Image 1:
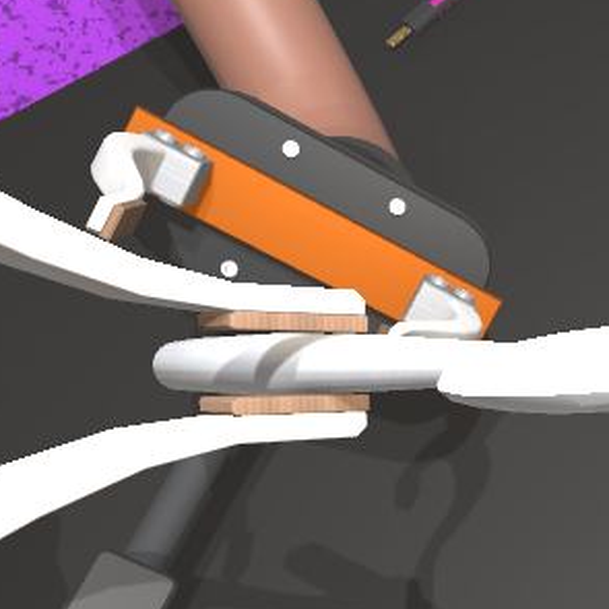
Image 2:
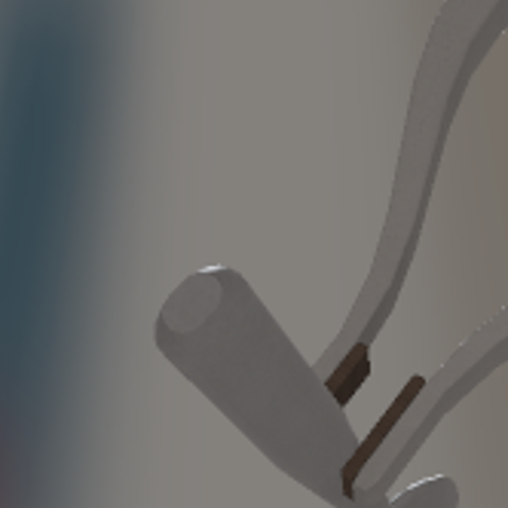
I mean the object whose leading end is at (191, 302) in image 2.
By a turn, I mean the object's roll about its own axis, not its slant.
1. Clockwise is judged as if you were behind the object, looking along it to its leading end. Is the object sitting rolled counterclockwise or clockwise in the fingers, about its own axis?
Counterclockwise
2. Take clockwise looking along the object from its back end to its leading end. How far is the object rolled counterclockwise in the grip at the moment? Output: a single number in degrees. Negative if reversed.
10
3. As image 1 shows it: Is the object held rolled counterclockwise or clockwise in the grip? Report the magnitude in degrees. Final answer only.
Counterclockwise, 10°
